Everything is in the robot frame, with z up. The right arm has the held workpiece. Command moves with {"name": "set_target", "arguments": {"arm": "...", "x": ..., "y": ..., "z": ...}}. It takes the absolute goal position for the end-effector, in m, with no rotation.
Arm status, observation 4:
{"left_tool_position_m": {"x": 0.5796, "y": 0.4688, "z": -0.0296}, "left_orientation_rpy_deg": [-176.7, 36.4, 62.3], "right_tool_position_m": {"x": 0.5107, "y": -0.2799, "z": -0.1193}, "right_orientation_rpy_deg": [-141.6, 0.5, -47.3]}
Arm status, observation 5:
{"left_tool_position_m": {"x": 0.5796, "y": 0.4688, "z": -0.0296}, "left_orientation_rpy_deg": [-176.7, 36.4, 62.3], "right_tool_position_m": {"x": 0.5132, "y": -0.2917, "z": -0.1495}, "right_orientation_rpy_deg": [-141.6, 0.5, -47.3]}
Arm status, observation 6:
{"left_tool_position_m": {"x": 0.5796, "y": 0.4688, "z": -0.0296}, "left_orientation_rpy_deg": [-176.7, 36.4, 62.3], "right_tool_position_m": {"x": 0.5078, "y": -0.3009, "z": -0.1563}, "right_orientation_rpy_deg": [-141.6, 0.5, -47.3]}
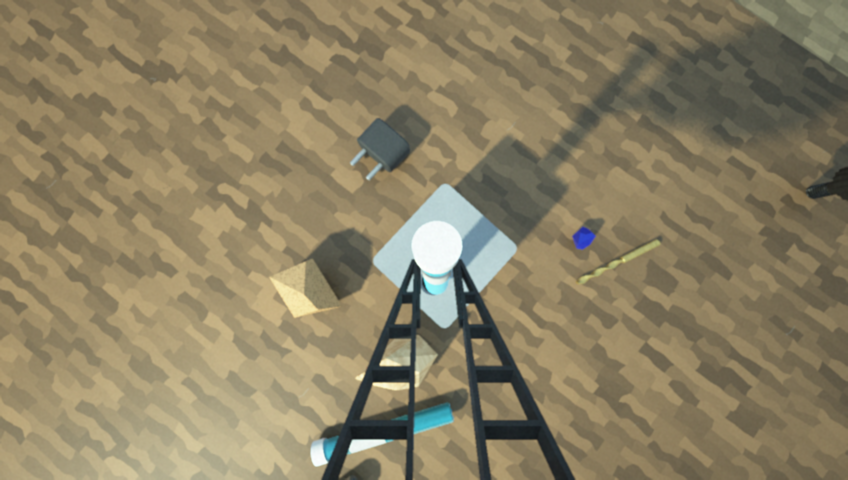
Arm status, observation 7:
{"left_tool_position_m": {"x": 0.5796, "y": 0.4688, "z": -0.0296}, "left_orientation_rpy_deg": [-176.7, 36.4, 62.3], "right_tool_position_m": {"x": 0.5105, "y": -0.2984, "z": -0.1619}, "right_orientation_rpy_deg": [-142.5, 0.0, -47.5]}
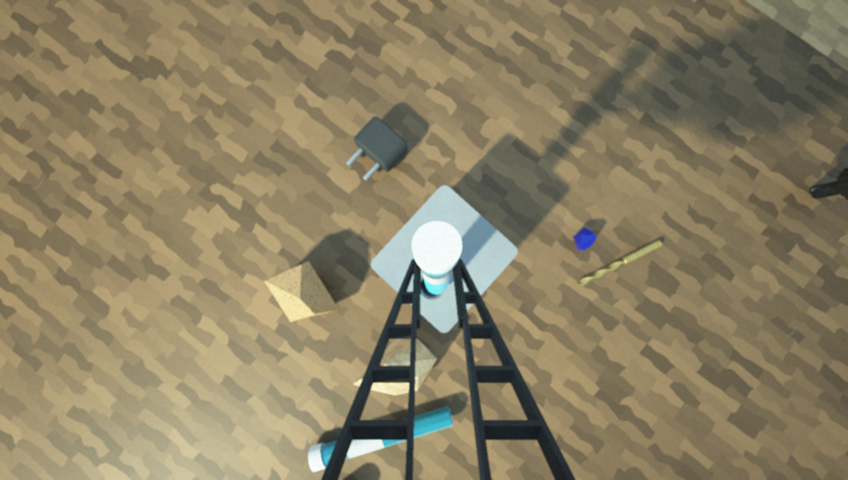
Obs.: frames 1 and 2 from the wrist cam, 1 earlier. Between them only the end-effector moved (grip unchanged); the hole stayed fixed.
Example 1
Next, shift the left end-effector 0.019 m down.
{"name": "set_target", "arguments": {"arm": "left", "x": 0.5796, "y": 0.4688, "z": -0.0486}}
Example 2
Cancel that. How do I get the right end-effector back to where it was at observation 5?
{"name": "set_target", "arguments": {"arm": "right", "x": 0.5132, "y": -0.2917, "z": -0.1495}}
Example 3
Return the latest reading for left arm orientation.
[-176.7, 36.4, 62.3]
